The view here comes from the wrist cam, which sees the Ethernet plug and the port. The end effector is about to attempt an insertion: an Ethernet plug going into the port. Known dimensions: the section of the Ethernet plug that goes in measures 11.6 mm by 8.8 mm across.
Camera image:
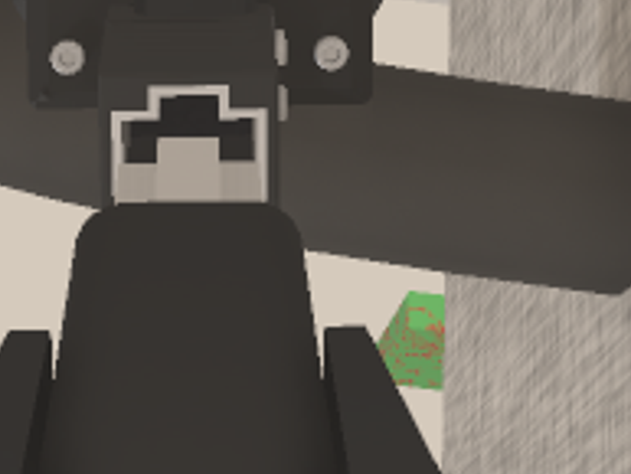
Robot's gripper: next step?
It's lined up and straight, so guide it straight in.
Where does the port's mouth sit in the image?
(189, 156)
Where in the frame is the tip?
(189, 199)
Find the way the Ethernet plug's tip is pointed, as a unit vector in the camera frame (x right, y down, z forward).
[0.01, -0.21, 0.98]
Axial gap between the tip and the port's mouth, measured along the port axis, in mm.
10 mm
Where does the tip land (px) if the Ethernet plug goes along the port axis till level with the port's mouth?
(189, 157)
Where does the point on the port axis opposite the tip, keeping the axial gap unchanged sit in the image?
(189, 197)
